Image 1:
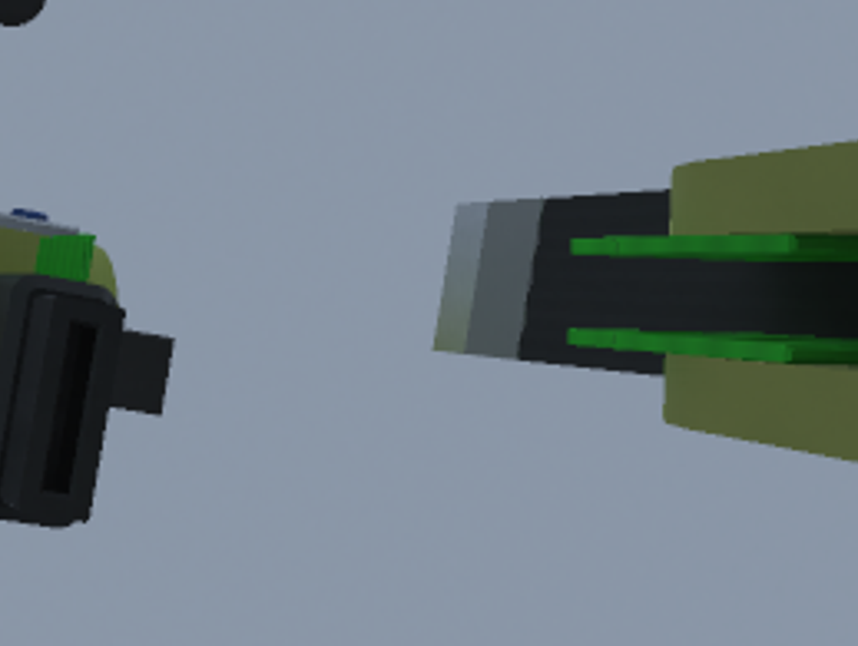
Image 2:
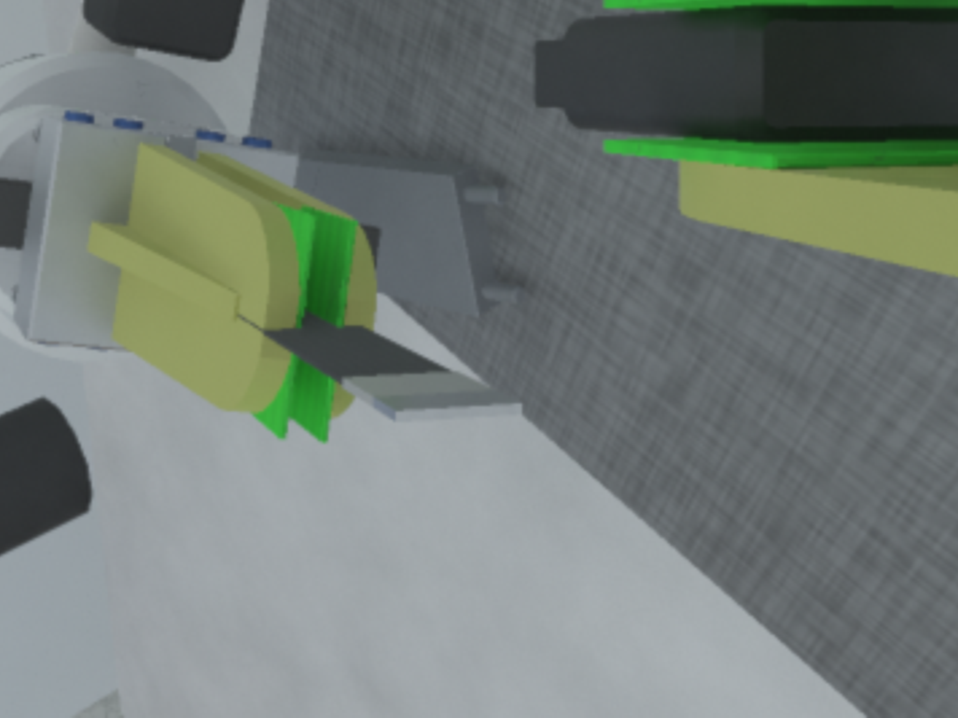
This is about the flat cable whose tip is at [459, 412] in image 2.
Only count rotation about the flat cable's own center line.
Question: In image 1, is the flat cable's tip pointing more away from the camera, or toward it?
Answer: Away

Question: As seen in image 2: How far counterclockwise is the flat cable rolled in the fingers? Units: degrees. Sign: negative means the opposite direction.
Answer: +8
